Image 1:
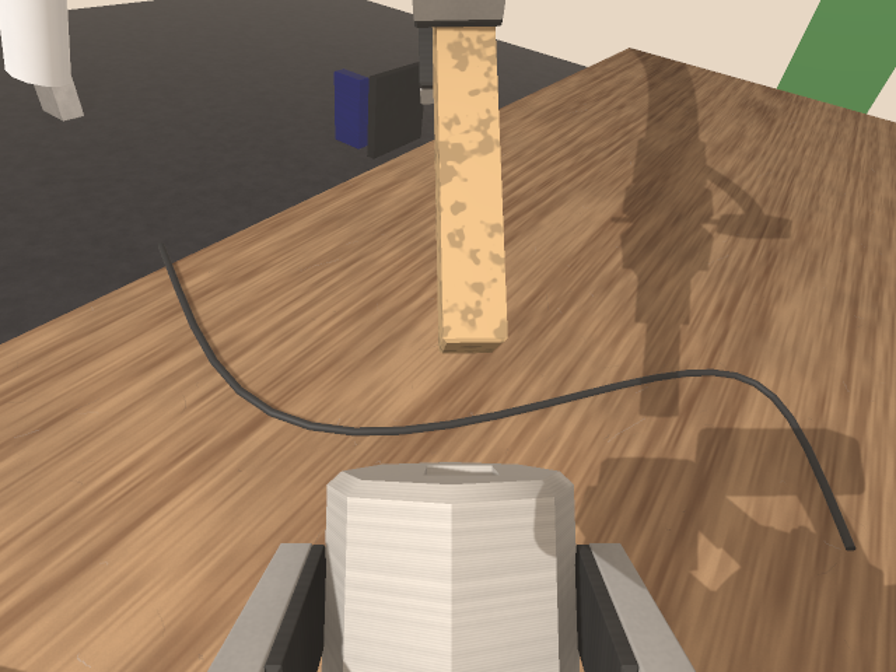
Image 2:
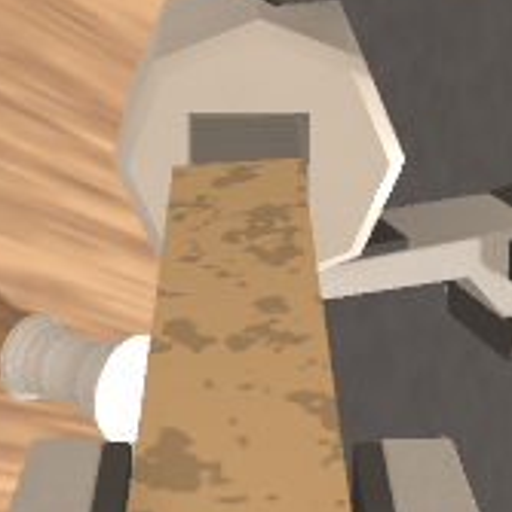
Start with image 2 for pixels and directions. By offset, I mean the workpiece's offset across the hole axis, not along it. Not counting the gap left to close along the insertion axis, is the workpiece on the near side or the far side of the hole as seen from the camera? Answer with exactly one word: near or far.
near
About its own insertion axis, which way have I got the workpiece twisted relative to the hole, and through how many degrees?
Counterclockwise, through 3.8 degrees.
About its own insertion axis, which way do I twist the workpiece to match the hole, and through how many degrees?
Clockwise, through 3.8 degrees.
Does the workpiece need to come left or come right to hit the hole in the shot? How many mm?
Right, 1.4 mm
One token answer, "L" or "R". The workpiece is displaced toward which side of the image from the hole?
L
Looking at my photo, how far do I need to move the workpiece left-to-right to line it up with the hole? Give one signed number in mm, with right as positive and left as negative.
+1.4 mm
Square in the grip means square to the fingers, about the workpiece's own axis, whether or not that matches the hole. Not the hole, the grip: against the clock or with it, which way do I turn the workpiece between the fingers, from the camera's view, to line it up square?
with
